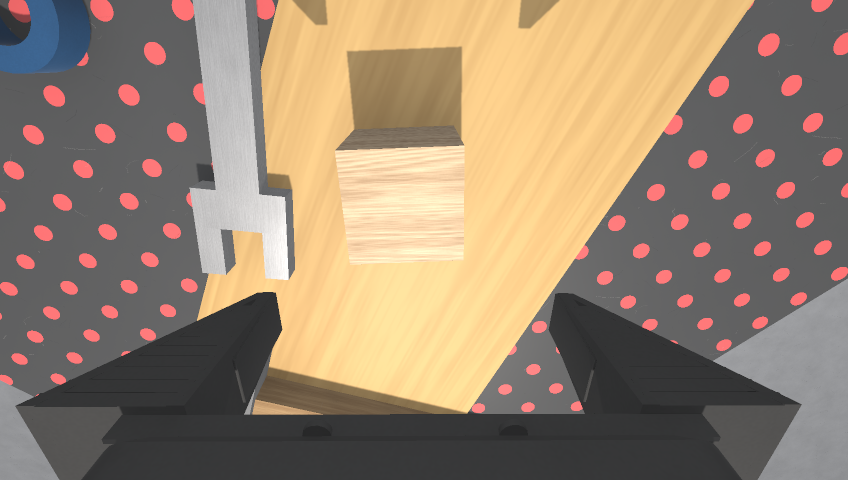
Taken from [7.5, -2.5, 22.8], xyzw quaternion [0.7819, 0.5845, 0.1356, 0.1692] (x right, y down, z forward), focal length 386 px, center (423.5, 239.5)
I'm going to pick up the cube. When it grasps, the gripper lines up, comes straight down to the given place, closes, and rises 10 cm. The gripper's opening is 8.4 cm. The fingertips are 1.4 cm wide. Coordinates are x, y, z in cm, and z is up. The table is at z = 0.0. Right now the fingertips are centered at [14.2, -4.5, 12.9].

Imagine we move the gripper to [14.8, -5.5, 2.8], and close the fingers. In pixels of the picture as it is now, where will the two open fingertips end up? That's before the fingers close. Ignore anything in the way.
[327, 215] and [478, 216]

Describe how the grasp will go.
It's held firmly, and lifts cleanly.
